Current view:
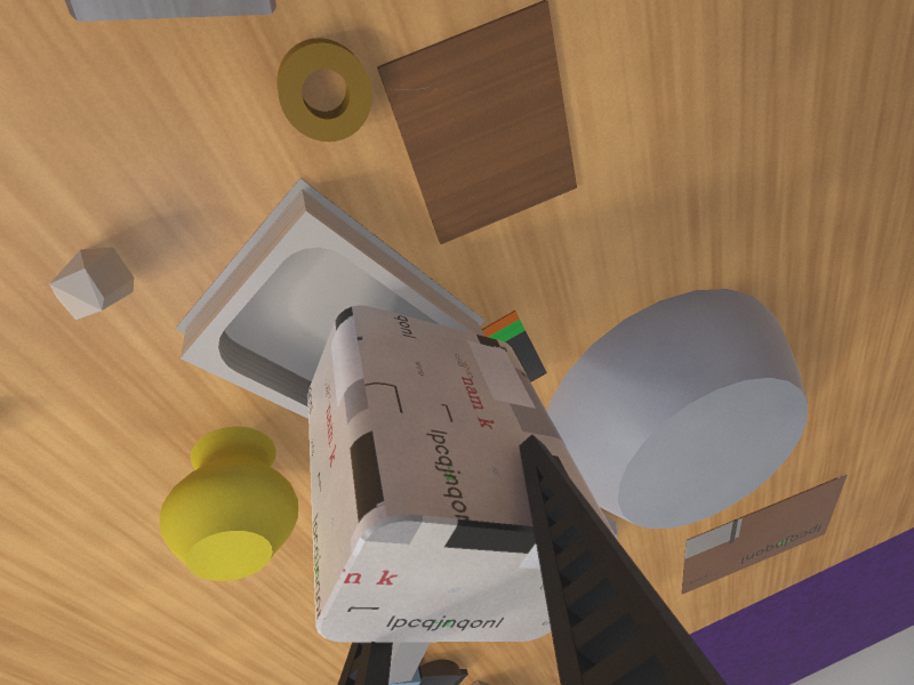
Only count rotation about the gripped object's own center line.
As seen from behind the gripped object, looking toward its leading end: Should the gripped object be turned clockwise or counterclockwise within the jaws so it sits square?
Clockwise
